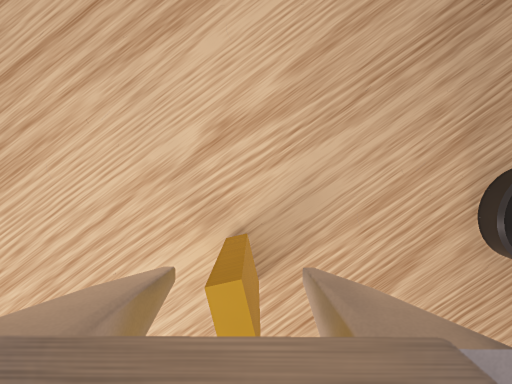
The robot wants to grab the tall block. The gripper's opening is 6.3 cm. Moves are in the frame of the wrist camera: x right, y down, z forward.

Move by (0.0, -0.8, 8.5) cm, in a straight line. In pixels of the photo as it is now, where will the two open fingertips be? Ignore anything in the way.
(209, 229) and (282, 230)

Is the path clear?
No

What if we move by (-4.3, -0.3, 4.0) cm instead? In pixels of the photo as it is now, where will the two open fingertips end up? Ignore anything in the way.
(132, 248) and (226, 249)

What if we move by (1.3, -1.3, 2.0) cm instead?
(209, 239) and (316, 240)

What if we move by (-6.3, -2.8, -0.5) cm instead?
(38, 217) and (171, 218)

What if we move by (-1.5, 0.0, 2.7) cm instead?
(165, 258) and (268, 258)
